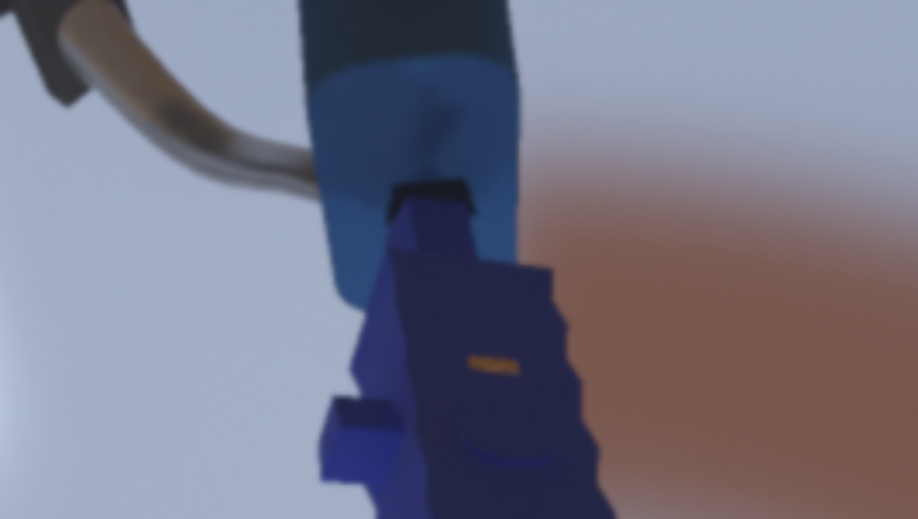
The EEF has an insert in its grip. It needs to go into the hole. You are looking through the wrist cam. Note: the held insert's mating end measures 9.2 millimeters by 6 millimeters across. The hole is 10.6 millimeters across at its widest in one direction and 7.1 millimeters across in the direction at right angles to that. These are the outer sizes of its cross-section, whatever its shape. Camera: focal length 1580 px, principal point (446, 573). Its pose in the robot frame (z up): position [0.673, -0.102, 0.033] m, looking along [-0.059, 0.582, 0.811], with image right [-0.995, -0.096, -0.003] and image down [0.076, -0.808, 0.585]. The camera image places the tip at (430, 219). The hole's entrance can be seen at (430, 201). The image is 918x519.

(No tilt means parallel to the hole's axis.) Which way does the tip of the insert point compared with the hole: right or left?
Left
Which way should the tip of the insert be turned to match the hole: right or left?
Right
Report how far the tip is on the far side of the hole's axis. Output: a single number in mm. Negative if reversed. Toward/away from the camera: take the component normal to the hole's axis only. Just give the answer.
0
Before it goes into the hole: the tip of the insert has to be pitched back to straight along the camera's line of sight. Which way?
Toward the lens
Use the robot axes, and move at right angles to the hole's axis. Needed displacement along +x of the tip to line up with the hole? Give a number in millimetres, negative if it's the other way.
0
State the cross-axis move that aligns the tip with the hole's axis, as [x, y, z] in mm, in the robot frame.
[-0.2, -0.1, -0.2]
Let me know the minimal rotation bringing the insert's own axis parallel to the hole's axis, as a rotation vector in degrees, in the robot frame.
[-15, 0, 2]
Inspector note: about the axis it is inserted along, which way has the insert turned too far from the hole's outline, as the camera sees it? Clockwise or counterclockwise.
clockwise
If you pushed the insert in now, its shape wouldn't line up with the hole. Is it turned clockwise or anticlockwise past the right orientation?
It's turned clockwise past it.
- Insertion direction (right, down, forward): [-0.09, -0.92, 0.38]
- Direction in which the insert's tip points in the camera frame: [-0.13, -0.79, 0.60]
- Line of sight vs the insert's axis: 41°
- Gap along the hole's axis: 2 mm
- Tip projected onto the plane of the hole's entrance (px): (428, 203)
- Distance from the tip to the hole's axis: 0 mm
